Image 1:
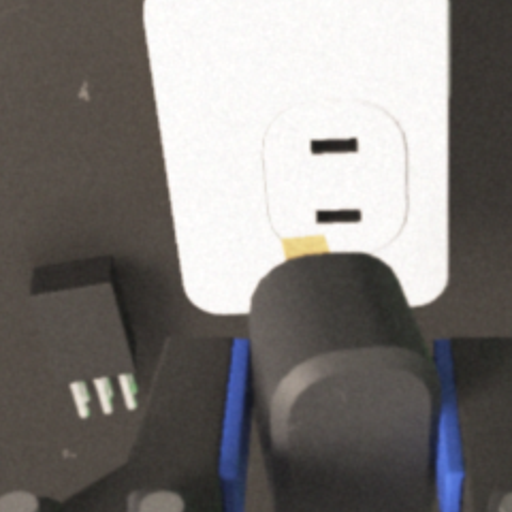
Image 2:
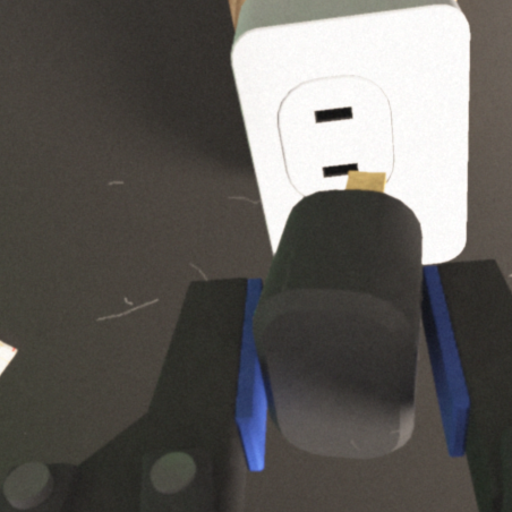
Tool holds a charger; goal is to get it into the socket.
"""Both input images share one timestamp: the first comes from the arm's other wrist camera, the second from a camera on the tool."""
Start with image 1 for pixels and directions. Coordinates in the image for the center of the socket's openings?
(336, 182)
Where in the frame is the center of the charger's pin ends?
(303, 276)
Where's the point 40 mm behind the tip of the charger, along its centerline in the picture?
(356, 457)
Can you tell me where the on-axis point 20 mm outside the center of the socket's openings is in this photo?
(335, 249)
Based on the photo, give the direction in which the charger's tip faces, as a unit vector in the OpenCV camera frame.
[-0.18, -0.58, 0.79]
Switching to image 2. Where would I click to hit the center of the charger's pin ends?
(369, 205)
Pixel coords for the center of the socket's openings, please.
(337, 143)
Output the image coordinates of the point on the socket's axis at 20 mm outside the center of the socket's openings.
(341, 197)
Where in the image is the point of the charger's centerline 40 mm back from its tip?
(336, 381)
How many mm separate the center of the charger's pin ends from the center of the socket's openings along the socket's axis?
25.3 mm
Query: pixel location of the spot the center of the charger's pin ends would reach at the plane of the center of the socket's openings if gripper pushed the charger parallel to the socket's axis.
(359, 136)
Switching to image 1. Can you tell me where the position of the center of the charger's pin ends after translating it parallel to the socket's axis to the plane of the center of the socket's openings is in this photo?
(307, 189)
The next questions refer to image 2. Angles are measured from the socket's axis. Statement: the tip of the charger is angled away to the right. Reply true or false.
true
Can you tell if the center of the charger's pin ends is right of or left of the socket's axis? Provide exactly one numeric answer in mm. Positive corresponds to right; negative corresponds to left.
4.7
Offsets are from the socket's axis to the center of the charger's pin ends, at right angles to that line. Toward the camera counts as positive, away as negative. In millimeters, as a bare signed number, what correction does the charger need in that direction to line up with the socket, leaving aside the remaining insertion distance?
-1.1
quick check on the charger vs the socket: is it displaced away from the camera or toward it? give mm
toward the camera, 1.1 mm
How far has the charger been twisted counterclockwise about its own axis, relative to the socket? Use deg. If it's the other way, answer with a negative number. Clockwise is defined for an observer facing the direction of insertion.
-3
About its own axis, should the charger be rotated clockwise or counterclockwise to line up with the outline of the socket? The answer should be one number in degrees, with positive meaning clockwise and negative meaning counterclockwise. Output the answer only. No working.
-3
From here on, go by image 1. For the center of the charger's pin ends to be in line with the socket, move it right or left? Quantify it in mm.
Right, 4.6 mm
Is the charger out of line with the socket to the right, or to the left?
left
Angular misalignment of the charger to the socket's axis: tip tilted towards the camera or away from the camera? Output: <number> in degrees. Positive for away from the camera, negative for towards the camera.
1
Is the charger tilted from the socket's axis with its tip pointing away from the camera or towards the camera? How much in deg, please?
Away, 1°
